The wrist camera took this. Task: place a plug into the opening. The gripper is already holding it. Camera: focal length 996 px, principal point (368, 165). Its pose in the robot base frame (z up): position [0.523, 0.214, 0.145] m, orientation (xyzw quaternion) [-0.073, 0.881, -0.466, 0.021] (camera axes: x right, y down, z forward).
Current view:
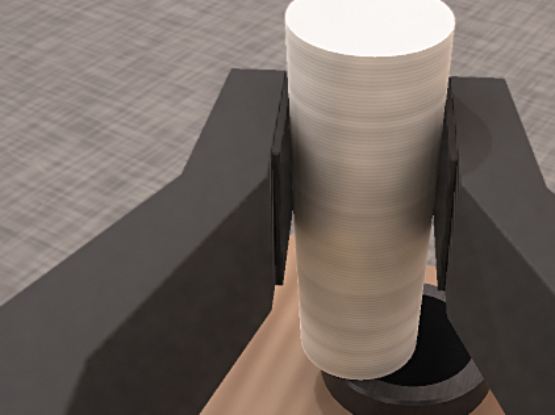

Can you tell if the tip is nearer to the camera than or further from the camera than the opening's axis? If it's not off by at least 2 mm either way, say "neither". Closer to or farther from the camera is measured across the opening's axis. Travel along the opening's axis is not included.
neither

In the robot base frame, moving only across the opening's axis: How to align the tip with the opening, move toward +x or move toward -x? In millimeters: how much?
6.2 mm -x

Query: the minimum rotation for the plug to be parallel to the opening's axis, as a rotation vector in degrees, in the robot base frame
[0, 0, 0]

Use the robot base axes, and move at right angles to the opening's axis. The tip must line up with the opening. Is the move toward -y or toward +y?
-y

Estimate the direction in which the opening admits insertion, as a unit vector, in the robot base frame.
[0.00, 0.00, -1.00]
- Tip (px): (358, 337)
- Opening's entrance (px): (408, 336)
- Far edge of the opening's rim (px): (409, 292)
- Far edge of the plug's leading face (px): (361, 298)
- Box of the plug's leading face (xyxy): [300, 298, 415, 379]
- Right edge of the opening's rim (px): (475, 340)
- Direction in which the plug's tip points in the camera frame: [-0.03, 0.83, 0.56]
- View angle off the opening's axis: 46 deg

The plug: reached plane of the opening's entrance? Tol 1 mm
Yes
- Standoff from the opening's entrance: 0.2 mm
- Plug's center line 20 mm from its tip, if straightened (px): (363, 211)
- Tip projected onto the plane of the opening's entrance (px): (358, 338)
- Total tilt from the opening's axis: 0 deg
